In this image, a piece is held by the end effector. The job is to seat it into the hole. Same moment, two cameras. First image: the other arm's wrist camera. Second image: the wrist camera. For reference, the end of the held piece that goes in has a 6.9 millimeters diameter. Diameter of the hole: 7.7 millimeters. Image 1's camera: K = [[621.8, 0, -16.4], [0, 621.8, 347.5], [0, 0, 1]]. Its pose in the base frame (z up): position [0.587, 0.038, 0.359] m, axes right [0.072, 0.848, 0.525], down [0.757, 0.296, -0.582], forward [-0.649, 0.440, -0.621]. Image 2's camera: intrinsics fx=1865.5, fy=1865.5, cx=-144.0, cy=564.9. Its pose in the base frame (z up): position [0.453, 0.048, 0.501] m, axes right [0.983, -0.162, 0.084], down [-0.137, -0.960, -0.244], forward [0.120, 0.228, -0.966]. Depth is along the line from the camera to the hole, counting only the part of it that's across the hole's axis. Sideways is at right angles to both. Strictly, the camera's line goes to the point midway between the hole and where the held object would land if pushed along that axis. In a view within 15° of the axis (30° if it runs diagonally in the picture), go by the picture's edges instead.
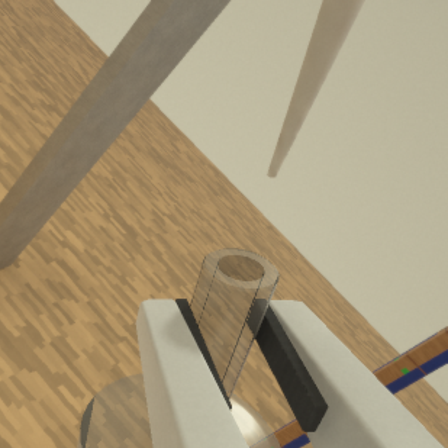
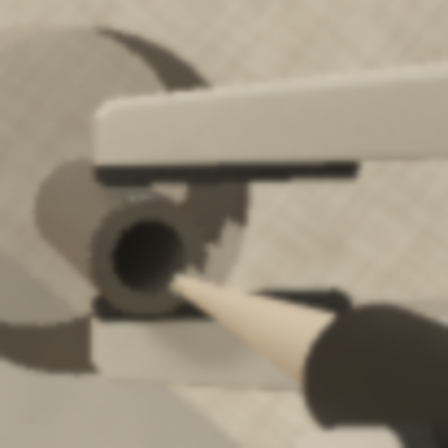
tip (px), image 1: [271, 175]
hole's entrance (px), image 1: [241, 267]
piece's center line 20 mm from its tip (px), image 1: [327, 39]
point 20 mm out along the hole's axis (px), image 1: [279, 157]
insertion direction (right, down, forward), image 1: [-0.01, 0.74, 0.68]
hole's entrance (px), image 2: [148, 256]
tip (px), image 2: [182, 284]
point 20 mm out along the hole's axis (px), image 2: [188, 286]
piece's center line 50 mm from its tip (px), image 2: [406, 391]
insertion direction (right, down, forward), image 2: [-0.04, -0.30, 0.95]
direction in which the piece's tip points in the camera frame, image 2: [-0.15, -0.29, 0.94]
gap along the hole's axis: 17 mm
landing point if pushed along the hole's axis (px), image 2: [148, 259]
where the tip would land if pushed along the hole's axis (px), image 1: [239, 267]

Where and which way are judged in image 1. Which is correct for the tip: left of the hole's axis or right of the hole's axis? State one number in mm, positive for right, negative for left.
0

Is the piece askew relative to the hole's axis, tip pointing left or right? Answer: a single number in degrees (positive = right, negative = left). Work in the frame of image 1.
-3

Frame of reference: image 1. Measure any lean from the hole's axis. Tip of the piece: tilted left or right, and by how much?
Left by 3°

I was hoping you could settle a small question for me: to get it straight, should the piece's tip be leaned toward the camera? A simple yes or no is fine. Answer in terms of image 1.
Yes

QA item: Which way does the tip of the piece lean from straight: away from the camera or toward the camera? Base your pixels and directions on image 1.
The tip leans 6° away from the camera.
